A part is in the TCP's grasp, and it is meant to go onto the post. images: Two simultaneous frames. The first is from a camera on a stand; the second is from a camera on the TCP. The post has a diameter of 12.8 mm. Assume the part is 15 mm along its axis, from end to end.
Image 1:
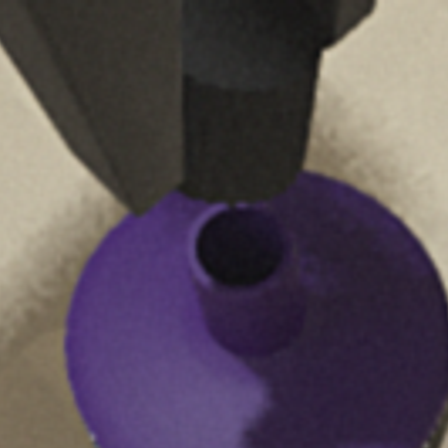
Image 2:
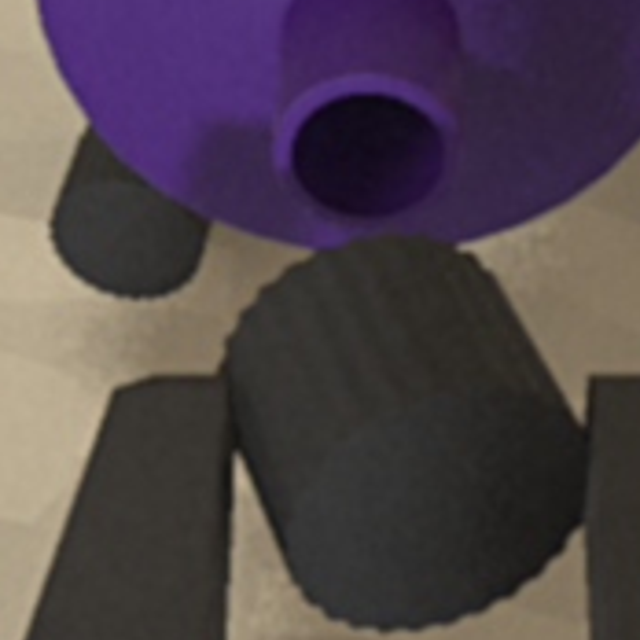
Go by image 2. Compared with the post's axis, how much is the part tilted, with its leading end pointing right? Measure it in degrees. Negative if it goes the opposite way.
-18

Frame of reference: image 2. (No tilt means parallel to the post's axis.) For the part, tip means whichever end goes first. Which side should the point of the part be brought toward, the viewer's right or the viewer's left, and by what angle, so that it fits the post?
The viewer's right, 18°
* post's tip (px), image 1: (240, 246)
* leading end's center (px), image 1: (216, 139)
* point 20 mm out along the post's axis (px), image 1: (215, 140)
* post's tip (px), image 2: (367, 156)
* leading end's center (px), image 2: (364, 356)
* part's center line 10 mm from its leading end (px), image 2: (416, 462)
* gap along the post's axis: 20.4 mm
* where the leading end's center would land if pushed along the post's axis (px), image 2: (368, 159)
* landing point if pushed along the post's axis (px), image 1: (241, 247)
